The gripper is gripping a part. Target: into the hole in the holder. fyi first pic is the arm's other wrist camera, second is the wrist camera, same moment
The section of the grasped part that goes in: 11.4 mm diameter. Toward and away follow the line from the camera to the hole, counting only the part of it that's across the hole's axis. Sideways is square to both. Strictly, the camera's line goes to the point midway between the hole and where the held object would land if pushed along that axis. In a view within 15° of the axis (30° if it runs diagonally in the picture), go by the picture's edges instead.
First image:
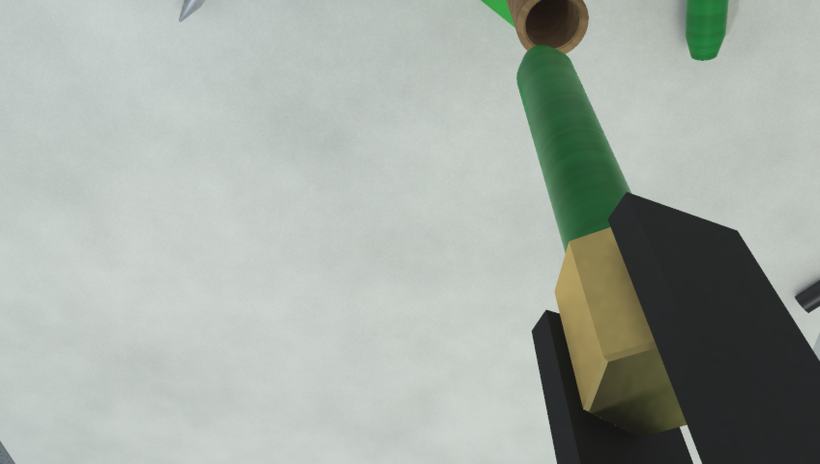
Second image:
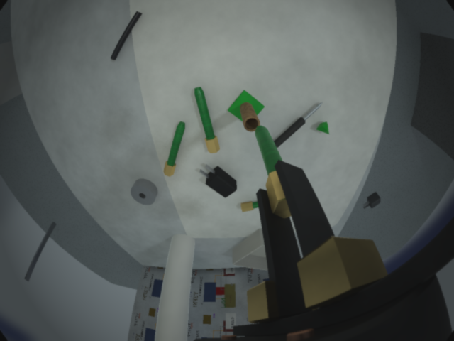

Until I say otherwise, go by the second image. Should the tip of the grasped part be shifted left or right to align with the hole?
left

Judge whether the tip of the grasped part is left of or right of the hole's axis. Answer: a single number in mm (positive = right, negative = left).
5

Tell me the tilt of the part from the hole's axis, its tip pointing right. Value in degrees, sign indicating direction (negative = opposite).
0
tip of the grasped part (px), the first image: (540, 62)
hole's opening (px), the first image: (552, 23)
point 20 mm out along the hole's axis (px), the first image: (568, 59)
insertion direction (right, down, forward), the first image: [0.00, -0.60, 0.80]
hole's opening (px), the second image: (251, 124)
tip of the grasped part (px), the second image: (260, 129)
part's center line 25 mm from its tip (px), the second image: (265, 142)
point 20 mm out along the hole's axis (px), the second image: (254, 132)
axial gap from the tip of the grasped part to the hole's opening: 17 mm
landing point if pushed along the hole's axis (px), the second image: (257, 122)
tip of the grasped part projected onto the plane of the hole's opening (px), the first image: (529, 32)
